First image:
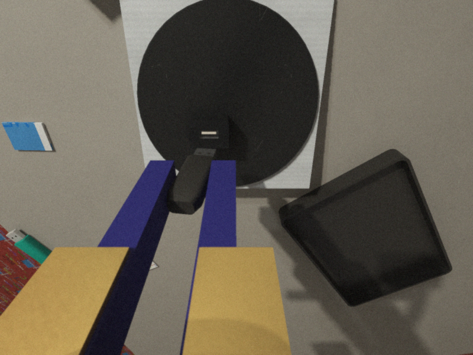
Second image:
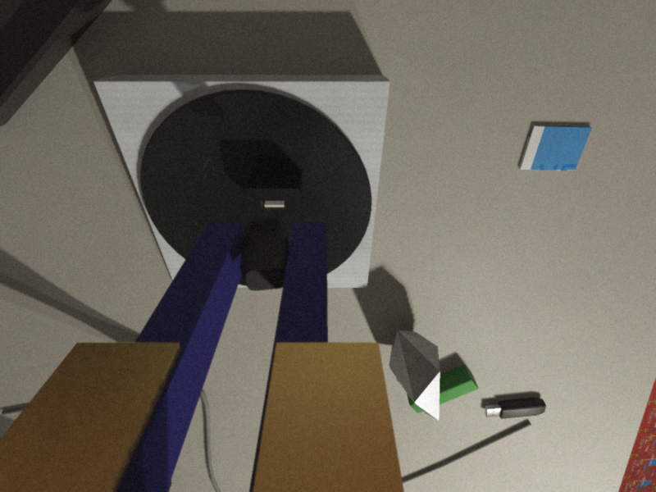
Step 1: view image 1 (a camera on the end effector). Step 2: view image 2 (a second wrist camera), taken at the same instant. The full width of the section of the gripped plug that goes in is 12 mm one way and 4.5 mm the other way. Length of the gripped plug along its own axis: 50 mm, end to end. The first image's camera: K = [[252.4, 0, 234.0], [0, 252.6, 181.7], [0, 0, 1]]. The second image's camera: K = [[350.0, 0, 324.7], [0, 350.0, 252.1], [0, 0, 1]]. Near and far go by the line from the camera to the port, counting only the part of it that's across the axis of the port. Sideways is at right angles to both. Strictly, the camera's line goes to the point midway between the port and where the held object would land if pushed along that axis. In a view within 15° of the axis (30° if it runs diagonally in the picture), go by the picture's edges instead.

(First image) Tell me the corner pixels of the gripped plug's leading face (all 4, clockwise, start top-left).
(196, 147), (216, 149), (216, 155), (197, 154)

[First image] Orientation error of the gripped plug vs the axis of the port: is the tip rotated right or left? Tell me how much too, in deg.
3 degrees right

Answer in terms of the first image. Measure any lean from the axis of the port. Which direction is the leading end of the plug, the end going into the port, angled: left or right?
right

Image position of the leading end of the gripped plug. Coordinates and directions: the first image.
(206, 151)

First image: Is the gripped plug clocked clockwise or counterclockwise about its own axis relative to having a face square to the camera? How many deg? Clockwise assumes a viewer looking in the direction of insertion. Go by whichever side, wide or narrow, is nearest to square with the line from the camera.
26 degrees counterclockwise

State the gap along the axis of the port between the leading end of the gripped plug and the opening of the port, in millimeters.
20.6

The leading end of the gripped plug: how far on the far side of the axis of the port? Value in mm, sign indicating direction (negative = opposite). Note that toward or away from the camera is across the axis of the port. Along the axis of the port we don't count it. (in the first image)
5.0

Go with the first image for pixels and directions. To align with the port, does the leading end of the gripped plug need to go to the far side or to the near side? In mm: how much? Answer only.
5.0 mm to the near side

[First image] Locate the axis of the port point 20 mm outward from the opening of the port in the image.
(205, 142)

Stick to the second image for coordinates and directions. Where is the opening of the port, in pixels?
(273, 205)

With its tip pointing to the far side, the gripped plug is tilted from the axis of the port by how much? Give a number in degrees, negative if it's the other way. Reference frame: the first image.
-15

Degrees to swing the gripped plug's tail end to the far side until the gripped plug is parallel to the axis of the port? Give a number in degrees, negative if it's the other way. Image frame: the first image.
-15

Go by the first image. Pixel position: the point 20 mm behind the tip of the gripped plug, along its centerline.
(198, 170)

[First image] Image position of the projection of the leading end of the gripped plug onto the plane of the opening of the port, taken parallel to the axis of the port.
(209, 142)

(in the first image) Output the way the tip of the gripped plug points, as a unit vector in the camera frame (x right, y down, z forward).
[0.15, -0.59, 0.79]

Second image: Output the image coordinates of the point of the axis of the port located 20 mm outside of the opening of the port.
(268, 229)

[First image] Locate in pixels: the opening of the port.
(208, 134)

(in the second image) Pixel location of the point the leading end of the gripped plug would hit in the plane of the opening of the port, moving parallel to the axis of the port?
(271, 195)

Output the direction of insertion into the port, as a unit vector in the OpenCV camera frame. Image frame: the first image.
[0.00, -0.40, 0.91]

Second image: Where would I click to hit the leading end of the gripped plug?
(266, 220)
